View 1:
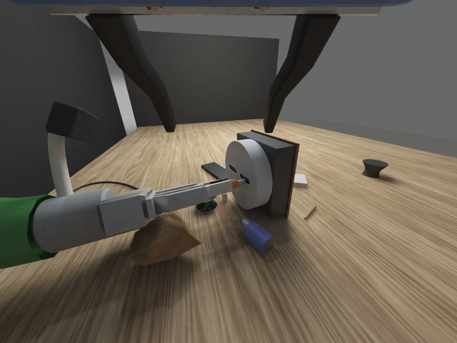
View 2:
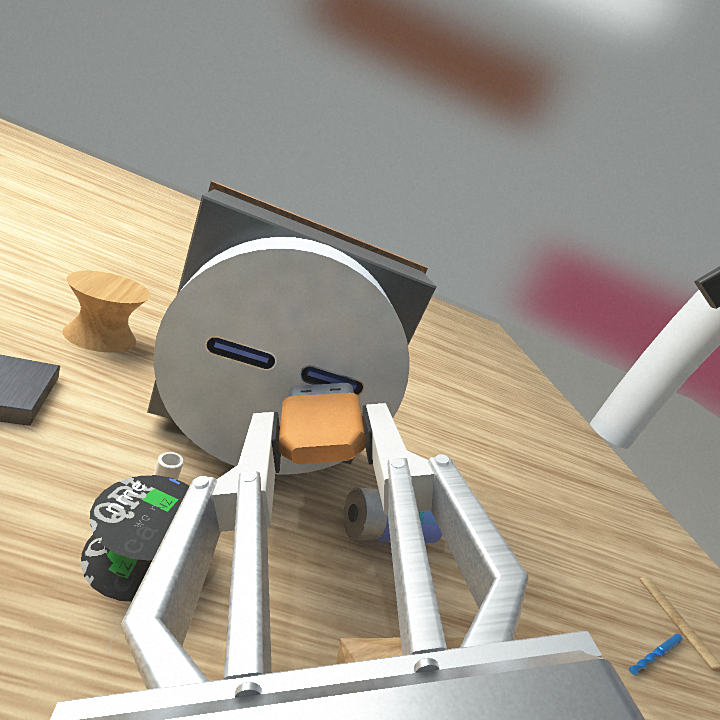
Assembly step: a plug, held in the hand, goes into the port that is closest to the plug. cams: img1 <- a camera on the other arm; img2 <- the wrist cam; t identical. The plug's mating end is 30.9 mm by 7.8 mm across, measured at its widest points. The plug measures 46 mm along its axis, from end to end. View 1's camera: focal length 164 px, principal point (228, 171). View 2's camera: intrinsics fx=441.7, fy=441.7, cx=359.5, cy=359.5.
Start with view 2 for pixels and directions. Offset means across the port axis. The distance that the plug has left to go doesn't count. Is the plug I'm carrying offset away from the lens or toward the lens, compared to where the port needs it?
It's offset away from the lens.
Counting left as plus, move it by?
-5.9 mm
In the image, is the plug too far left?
Yes
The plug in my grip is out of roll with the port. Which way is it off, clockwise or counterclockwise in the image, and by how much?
Counterclockwise, by 23.5°.
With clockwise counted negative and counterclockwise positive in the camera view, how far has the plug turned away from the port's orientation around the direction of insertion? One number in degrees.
+23.5°
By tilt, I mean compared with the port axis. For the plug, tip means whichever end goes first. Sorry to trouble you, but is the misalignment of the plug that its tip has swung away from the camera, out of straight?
No
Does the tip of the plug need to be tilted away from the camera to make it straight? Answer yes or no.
yes
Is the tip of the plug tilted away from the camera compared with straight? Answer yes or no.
no
